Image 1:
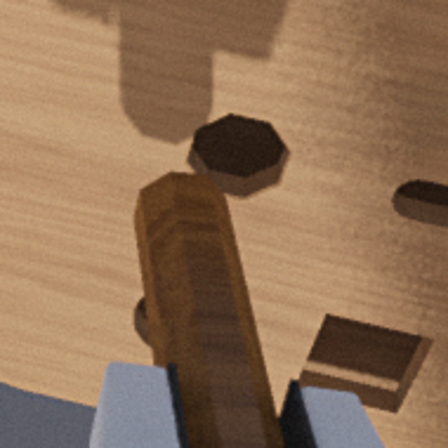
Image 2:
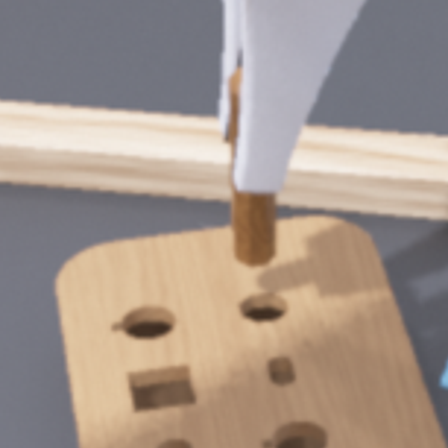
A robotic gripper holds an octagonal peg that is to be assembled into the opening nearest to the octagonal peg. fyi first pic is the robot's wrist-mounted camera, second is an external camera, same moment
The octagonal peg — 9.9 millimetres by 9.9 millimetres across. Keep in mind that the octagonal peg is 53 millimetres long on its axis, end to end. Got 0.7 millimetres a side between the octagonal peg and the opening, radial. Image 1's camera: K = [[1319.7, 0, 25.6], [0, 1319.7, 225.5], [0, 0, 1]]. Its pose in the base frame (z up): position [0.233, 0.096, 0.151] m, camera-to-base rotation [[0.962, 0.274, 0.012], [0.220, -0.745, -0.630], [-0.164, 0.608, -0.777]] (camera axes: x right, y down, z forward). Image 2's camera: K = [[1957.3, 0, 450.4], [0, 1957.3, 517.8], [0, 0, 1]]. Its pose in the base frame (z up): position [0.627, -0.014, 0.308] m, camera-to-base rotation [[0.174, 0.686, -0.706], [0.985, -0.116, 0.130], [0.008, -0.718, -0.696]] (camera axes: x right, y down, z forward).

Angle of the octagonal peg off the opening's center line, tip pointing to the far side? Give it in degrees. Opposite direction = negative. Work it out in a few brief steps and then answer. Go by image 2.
If it were straight, the octagonal peg would be seen about 54° from end-on
It's seen about 43° from end-on
Its tail end leans 54 - 43 = 11° to the near side, so its tip points to the far side
=> 11
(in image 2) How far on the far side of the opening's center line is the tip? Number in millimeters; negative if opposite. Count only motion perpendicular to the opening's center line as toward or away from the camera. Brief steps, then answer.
Image 2: tip at (254, 252), opening at (263, 306)
Image 1: tip at (179, 206), opening at (237, 157)
Let g be the gap along the axis, d the offset away from image 2's camera, and s the offset to the right in image 2
s ≈ -1.1 mm
In image 2 it looks 12.9 mm out along the axis: 0.79 g + 0.61 d = 12.9
In image 1 it looks -6.1 mm across the axis (right is positive): -0.95 d + 0.32 s = -6.1
Solving: g = 11.7 mm, d = 6.1 mm
=> 6.1
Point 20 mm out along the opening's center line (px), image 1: (230, 263)
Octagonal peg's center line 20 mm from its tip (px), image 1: (202, 329)
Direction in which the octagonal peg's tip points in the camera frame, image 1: [-0.03, -0.63, 0.78]
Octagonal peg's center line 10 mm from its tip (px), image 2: (254, 222)
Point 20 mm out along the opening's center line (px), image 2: (258, 237)
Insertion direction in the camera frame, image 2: [-0.01, 0.72, 0.70]
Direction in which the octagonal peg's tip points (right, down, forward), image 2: [-0.07, 0.58, 0.81]
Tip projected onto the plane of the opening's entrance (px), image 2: (257, 291)
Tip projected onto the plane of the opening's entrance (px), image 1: (186, 148)
